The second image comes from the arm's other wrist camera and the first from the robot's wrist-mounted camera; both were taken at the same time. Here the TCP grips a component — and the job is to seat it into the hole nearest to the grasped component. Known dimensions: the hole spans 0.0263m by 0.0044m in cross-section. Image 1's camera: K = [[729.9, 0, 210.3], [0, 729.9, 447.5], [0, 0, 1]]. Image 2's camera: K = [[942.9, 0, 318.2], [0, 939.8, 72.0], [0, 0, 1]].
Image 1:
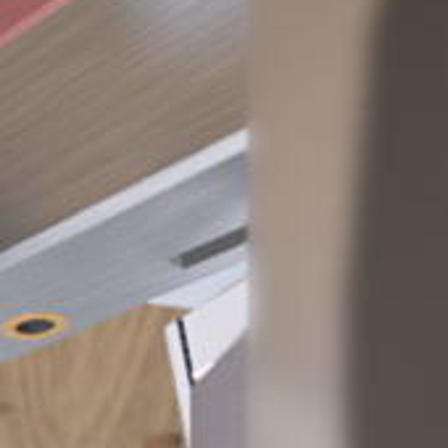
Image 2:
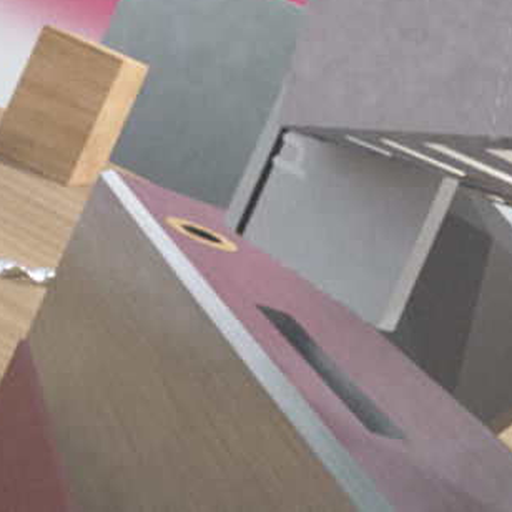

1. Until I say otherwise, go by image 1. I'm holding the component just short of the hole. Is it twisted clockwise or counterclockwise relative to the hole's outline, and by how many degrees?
Counterclockwise, 17 degrees.
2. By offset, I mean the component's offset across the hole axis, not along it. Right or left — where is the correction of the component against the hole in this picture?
Right
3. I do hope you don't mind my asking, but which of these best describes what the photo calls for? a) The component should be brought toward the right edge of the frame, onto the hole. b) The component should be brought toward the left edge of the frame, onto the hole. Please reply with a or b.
a
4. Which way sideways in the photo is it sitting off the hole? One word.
left
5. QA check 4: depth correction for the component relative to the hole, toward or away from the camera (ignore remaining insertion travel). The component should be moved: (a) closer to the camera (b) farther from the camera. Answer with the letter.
a
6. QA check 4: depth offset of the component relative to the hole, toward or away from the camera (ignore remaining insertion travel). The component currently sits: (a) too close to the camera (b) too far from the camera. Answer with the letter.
b
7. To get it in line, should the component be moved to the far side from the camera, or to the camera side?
To the camera side, 4.4 mm.
